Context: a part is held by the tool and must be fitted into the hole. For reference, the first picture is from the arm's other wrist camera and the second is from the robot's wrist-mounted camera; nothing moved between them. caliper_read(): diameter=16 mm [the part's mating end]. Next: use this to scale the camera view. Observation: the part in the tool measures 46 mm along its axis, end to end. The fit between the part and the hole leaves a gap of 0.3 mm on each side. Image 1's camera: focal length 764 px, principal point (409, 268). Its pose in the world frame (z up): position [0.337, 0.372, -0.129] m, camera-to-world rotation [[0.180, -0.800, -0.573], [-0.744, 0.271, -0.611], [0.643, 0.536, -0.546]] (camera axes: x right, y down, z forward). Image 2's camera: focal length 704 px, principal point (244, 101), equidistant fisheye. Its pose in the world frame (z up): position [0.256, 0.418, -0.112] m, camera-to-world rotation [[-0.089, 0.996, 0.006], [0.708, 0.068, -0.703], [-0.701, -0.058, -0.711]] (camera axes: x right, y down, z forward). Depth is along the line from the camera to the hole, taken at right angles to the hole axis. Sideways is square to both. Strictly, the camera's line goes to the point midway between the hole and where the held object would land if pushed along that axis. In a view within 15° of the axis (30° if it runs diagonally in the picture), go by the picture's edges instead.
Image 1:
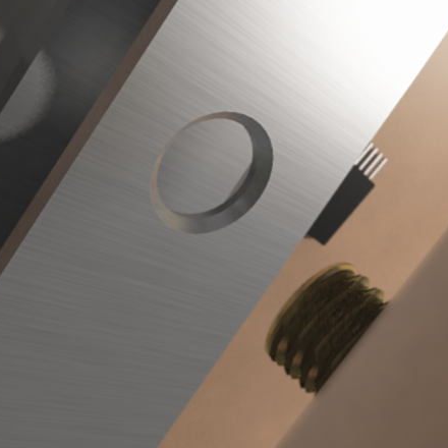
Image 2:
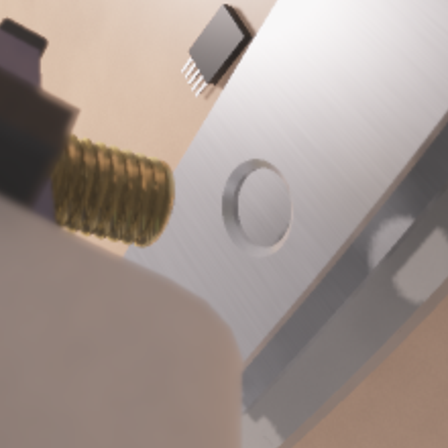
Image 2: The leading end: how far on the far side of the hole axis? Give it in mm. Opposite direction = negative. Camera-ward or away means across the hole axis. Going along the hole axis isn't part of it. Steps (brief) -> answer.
Image 2: leading end at (153, 203), hole at (255, 208)
Image 1: leading end at (308, 307), hole at (214, 175)
Let g be the gap along the axis, d the offset away from image 2's camera, and s the offset downward in image 2
s ≈ -2.0 mm
In image 2 it looks 17.5 mm out along the axis: 0.69 g + 0.72 d + 0.01 s = 17.5
In image 1 it looks 4.2 mm across the axis (down is positive): -0.88 d - 0.48 s = 4.2
Solving: g = 29.2 mm, d = -3.7 mm
Final answer: -3.7
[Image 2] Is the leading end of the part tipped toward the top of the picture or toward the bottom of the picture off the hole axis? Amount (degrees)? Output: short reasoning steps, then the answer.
Leading end at (153, 203)
10 mm back along its center line: (101, 191)
If it were straight, that would be at (105, 205)
The difference has a component of 15.1 px toward the top of the picture
At about 6.07 px/mm, that's 15.1 / 6.07 = 2.5 mm
Its rear end leans asin(2.5 / 10) = 14° that way, so its leading end points toward the bottom of the picture
Final answer: 14° down
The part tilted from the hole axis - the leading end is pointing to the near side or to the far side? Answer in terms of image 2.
near side
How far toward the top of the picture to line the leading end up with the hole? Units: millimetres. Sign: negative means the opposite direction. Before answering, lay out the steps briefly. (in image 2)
Leading end at (153, 203), hole at (255, 208)
Gap along the axis ≈ 29.3 mm
Pushed straight in, it lands at (268, 197)
Its miss has a component of 9.7 px toward the top of the picture
Scale that way ≈ 4.92 px/mm
Offset = 9.7 / 4.92 = 2.0 mm
Final answer: -2.0
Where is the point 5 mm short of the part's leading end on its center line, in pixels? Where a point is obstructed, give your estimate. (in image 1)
(336, 333)
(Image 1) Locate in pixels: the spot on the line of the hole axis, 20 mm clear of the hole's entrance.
(290, 245)
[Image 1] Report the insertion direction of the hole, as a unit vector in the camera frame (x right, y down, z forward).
[-0.64, -0.54, 0.55]
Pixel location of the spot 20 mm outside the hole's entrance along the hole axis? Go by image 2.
(181, 213)
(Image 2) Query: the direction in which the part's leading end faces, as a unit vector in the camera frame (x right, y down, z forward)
[0.80, 0.28, 0.53]
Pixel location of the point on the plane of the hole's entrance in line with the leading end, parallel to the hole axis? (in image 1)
(194, 195)
